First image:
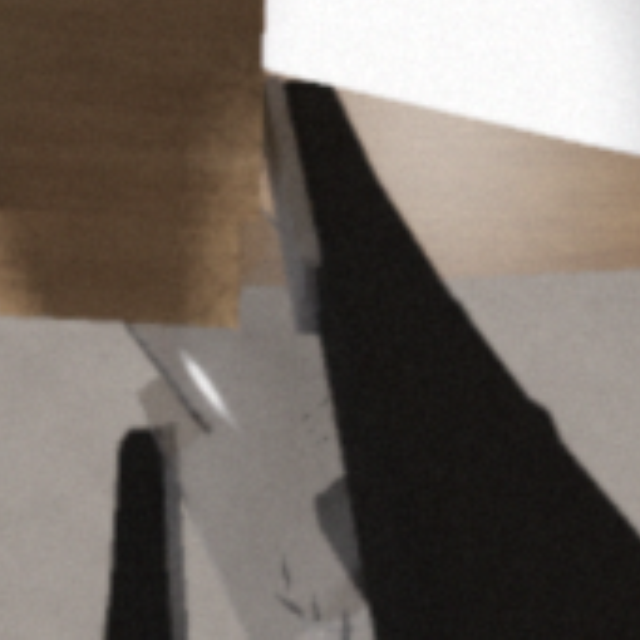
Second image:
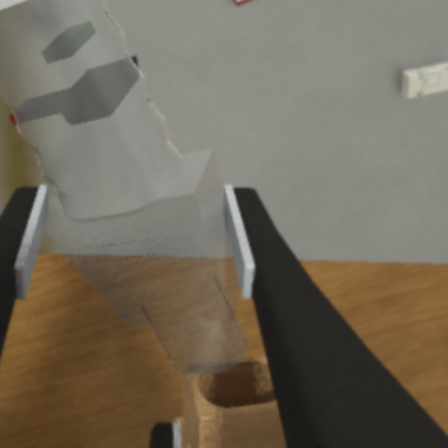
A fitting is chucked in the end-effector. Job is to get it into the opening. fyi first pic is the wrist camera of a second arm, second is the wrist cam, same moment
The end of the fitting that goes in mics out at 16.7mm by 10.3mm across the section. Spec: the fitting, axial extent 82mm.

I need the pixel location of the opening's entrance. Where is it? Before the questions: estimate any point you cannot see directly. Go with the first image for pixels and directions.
(126, 256)
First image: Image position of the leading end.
(195, 264)
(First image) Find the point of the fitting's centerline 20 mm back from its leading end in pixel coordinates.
(279, 387)
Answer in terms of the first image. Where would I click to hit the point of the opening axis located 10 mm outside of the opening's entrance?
(130, 328)
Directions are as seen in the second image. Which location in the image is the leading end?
(209, 353)
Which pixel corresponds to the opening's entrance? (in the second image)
(240, 383)
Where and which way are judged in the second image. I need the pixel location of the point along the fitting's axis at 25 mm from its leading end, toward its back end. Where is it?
(161, 258)
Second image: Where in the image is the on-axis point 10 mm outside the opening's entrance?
(243, 341)
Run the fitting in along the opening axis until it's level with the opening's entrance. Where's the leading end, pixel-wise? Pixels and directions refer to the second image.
(208, 373)
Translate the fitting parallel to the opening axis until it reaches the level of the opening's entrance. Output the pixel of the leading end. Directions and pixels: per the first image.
(194, 227)
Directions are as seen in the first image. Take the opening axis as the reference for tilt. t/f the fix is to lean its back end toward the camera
false
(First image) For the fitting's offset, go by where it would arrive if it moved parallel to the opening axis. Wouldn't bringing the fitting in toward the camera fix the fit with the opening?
Yes
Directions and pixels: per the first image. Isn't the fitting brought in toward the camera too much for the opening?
No
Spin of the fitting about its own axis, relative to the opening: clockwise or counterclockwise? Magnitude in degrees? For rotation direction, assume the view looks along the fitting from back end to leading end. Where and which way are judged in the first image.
30° clockwise
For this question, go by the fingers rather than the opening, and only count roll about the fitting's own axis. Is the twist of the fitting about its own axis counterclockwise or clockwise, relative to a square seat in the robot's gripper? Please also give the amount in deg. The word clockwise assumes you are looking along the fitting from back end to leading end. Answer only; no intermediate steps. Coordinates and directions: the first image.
22° clockwise
